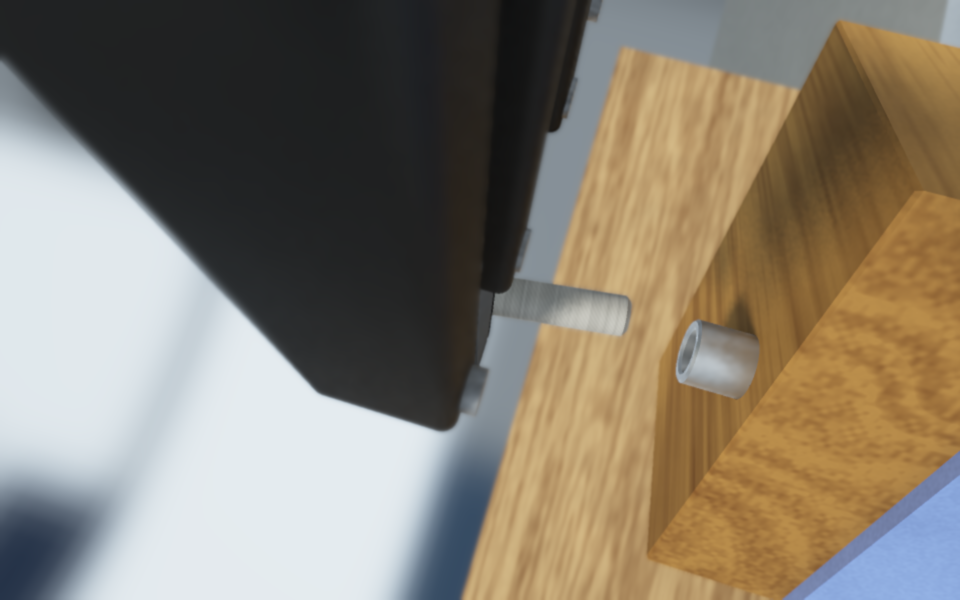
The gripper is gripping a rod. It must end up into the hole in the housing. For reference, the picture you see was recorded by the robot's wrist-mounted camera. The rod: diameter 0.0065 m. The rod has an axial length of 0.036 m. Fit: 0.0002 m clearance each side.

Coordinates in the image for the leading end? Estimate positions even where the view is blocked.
(628, 316)
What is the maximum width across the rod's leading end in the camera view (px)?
32
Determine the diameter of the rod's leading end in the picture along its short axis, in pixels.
5
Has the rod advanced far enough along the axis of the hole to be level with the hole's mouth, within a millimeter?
no
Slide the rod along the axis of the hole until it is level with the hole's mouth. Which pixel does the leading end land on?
(691, 334)
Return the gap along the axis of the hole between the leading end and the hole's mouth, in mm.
10
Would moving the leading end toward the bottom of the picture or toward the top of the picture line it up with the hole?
down
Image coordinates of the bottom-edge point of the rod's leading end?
(625, 332)
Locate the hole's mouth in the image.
(686, 350)
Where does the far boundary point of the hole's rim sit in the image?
(681, 348)
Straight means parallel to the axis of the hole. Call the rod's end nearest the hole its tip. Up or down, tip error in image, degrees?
Up 7°
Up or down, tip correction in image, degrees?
Down 7°
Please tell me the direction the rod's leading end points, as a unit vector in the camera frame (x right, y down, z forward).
[0.98, 0.16, -0.09]
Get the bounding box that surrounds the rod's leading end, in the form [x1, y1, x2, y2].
[624, 300, 631, 332]
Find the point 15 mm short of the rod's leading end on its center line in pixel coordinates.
(533, 301)
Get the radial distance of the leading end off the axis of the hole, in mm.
3
